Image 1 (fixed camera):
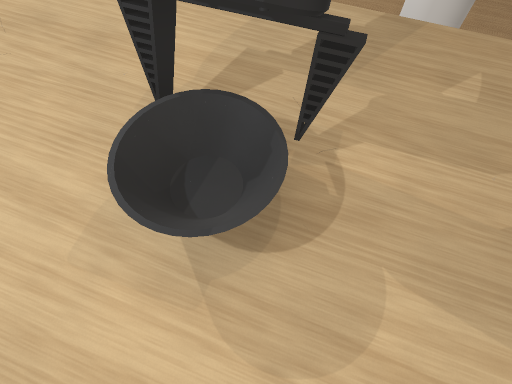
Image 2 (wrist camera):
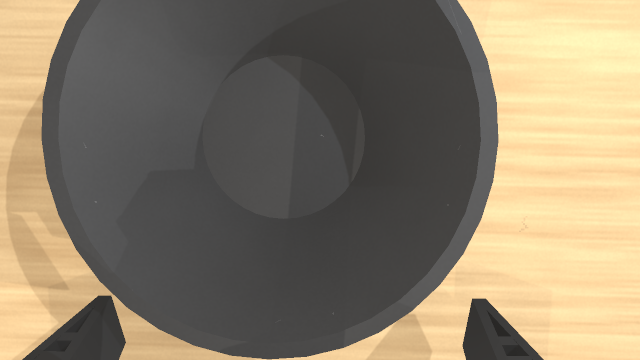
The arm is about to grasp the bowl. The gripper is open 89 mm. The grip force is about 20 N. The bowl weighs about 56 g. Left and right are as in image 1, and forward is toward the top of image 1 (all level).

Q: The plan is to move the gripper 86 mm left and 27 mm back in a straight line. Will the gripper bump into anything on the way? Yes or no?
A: Yes
